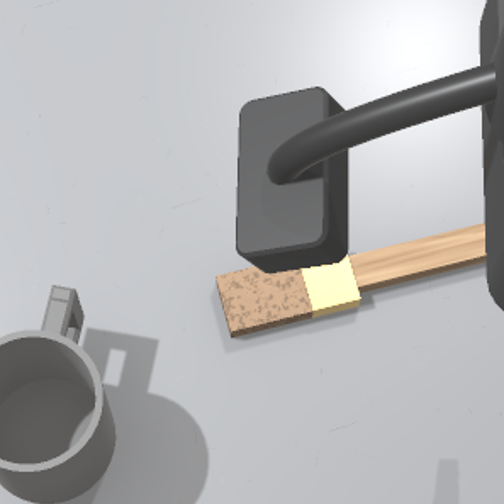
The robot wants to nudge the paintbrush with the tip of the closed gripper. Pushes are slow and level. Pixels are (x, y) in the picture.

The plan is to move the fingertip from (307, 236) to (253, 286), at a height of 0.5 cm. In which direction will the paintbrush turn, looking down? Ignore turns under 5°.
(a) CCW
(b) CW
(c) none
a
